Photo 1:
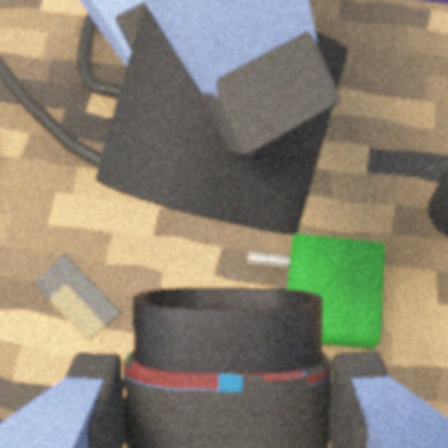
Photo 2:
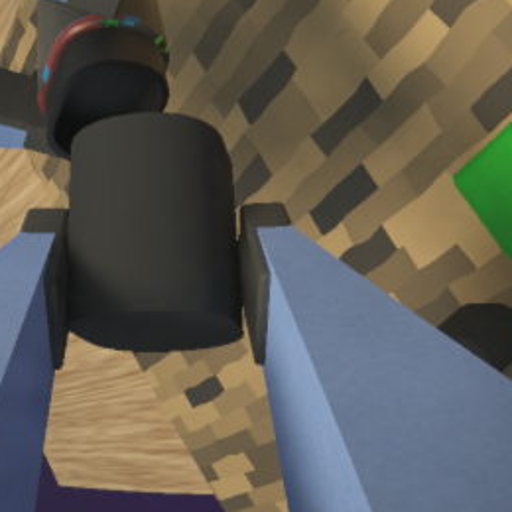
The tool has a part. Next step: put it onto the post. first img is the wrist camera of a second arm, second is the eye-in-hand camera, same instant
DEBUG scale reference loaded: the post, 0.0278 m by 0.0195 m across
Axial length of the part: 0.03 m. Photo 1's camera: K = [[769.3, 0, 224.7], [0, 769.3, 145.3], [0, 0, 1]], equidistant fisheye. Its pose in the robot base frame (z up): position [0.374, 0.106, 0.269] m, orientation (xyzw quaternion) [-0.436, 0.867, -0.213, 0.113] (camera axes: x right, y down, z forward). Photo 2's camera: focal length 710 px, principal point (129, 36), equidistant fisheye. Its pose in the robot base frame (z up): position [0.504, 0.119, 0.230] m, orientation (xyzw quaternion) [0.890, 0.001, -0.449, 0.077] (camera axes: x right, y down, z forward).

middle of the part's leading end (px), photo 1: (197, 207)
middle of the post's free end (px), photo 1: (227, 297)
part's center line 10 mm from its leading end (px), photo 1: (215, 144)
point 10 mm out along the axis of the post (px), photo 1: (228, 230)
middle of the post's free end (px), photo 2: (106, 116)
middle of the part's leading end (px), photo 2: (154, 158)
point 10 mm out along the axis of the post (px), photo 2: (111, 159)
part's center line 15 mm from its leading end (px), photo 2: (156, 244)
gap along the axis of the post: 12.9 mm
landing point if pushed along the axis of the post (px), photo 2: (145, 103)
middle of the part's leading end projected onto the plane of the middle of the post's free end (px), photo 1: (197, 291)
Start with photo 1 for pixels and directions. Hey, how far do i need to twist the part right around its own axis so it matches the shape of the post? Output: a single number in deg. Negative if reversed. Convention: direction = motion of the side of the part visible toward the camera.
-36
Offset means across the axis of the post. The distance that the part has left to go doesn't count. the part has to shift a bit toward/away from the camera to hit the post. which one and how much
toward, 6.0 mm
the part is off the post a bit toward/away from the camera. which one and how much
away, 6.0 mm
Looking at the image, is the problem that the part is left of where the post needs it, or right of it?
It's left of it.
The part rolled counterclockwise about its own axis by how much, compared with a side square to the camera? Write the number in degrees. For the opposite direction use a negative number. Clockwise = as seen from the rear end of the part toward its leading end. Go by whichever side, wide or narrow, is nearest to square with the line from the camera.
+33
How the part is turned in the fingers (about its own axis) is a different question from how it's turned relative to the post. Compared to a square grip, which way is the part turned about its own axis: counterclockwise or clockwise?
counterclockwise
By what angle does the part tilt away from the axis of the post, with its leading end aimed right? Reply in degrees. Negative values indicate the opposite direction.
-16
